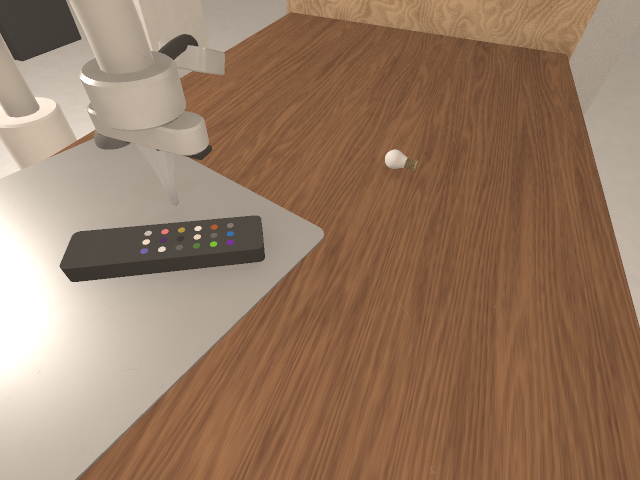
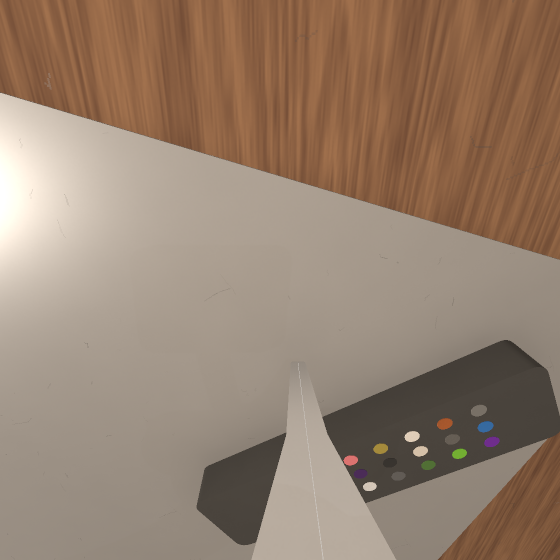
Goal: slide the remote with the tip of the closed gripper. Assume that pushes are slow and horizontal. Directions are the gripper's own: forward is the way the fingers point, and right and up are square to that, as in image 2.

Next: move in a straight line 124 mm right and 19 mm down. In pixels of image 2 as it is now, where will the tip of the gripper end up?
(546, 390)

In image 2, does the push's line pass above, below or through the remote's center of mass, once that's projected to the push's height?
Above it

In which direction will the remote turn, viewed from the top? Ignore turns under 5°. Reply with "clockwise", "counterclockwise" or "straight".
clockwise
